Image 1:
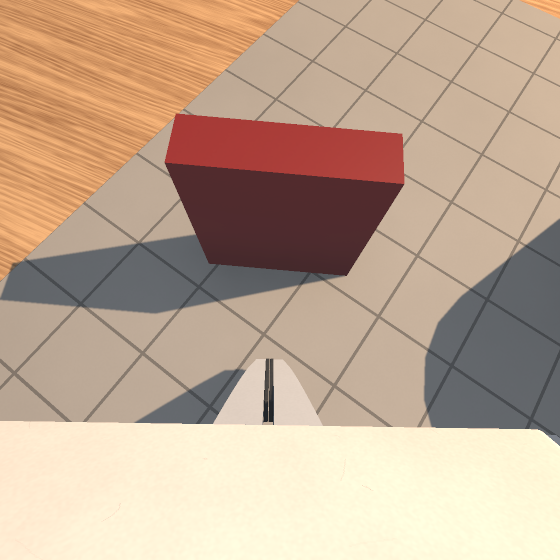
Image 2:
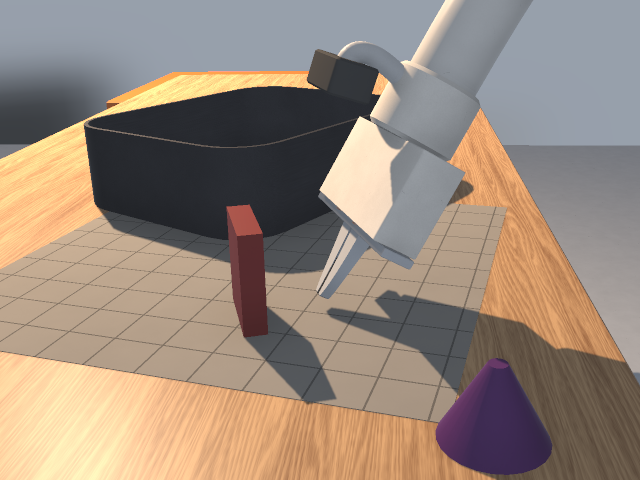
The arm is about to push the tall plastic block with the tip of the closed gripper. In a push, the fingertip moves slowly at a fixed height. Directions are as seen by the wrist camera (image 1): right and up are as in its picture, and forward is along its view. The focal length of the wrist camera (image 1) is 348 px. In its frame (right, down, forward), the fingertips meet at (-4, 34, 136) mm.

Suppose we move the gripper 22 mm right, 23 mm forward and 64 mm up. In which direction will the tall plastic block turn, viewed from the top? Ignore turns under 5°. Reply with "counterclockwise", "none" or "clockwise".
counterclockwise

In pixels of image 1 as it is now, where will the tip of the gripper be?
(320, 213)

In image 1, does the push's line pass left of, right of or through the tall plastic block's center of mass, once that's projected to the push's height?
Right of it
